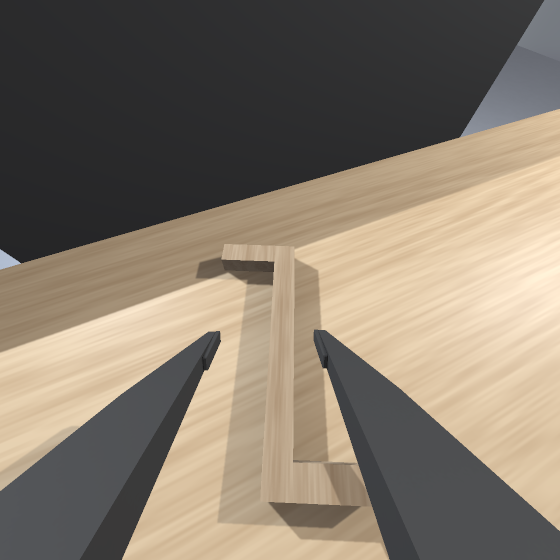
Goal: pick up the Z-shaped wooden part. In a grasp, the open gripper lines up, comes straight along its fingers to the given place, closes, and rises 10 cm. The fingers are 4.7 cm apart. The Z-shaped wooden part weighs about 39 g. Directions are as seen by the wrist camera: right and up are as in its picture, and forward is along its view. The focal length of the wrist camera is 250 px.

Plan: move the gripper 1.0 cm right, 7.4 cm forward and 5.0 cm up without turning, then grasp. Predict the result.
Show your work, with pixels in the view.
Open fingertips: (255, 253) and (313, 252)
Their height above the table: 2.1 cm
Way in: clear.
Between the pads: nothing. They close 0.4 cm short of it.
Answer: The fingers miss it, and close on air.

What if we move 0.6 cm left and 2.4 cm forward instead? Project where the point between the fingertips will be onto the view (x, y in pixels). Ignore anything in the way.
(259, 326)

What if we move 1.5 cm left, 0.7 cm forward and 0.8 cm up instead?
(239, 318)
